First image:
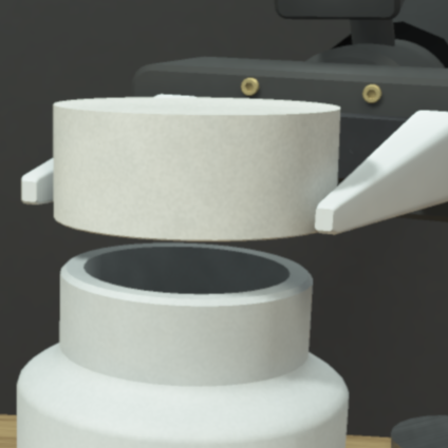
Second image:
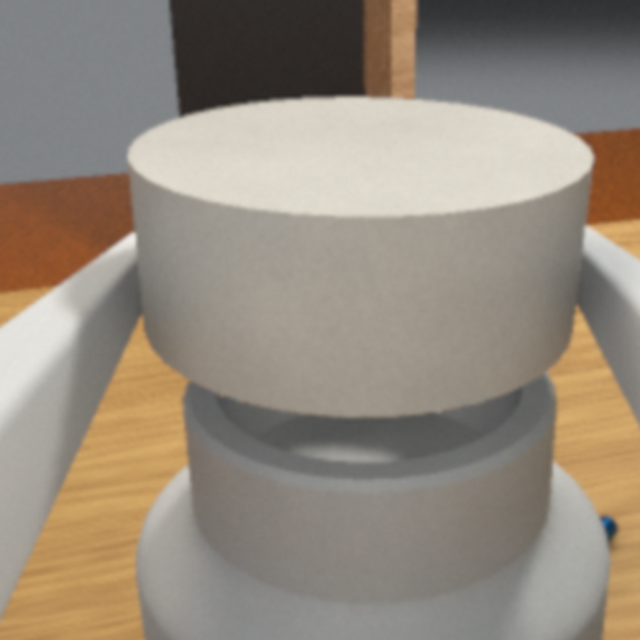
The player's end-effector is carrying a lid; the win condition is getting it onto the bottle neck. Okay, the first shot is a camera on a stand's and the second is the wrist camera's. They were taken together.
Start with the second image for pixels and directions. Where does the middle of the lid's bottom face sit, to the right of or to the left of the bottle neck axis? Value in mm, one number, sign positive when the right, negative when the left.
-1
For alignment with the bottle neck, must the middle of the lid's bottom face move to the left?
No
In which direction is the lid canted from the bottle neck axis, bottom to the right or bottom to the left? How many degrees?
Left, 2°
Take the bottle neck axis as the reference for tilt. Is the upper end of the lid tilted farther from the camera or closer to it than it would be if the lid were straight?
closer
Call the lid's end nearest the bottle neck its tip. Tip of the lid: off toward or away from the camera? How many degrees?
Away, 2°
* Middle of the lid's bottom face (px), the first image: [194, 217]
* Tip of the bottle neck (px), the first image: [186, 268]
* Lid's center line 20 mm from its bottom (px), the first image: [196, 120]
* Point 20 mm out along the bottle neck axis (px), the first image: [189, 173]
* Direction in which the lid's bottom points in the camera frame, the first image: [-0.01, 0.98, 0.19]
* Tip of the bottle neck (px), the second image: [368, 379]
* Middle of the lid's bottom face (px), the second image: [357, 307]
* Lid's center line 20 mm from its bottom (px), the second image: [359, 166]
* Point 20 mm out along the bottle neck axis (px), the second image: [366, 245]
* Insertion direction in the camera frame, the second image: [0.03, 0.93, 0.36]
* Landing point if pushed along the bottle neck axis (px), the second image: [358, 378]
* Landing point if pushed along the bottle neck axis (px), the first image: [192, 269]
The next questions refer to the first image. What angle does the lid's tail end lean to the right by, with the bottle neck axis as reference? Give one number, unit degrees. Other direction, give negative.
-1
